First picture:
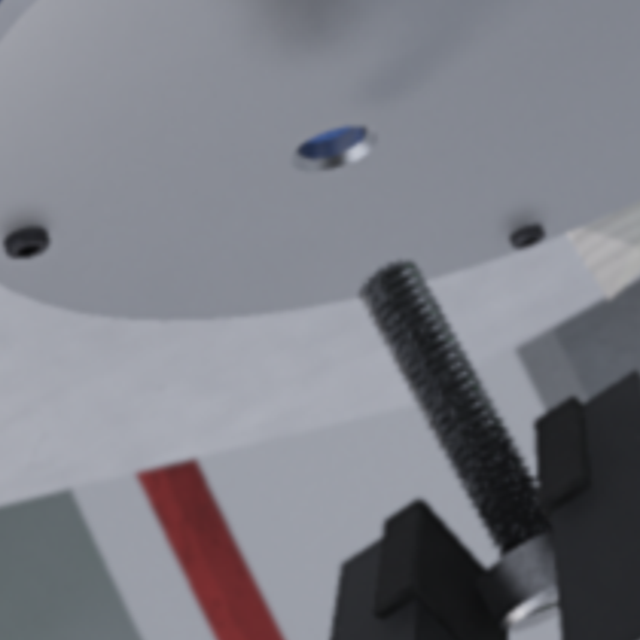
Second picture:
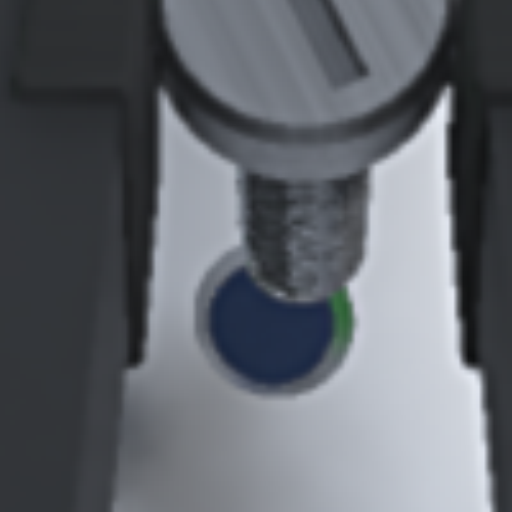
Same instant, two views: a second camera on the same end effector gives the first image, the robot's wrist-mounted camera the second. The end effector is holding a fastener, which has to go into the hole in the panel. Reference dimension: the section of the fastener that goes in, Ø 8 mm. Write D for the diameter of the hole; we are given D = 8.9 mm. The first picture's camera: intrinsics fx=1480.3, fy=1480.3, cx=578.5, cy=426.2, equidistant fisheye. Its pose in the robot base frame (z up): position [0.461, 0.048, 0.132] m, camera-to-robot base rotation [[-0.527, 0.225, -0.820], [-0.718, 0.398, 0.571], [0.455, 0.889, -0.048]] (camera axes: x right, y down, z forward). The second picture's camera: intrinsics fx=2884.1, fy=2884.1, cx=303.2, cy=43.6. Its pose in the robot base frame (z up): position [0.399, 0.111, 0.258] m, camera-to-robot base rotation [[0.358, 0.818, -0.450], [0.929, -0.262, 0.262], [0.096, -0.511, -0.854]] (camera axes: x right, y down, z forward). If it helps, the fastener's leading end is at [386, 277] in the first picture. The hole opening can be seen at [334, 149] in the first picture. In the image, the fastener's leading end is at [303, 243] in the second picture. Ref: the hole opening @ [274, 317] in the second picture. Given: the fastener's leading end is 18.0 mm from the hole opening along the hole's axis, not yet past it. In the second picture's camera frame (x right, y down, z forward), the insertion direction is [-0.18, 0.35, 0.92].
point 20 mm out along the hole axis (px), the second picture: [330, 231]
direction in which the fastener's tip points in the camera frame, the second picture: [0.00, 0.34, 0.94]
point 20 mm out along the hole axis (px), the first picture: [383, 298]
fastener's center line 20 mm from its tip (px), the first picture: [465, 422]
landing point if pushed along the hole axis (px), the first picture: [342, 144]
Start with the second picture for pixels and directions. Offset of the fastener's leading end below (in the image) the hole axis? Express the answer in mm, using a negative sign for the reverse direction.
0.2
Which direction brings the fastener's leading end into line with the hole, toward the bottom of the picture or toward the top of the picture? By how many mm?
0.2 mm up
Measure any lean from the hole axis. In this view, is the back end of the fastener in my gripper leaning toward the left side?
Yes
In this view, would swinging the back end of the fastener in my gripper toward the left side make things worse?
Yes
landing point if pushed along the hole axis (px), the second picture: [255, 319]
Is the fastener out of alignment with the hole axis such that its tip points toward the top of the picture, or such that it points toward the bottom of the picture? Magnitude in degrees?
1° up
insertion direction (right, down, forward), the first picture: [-0.33, -0.92, 0.19]
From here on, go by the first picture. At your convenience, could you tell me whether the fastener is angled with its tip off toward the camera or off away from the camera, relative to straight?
Away
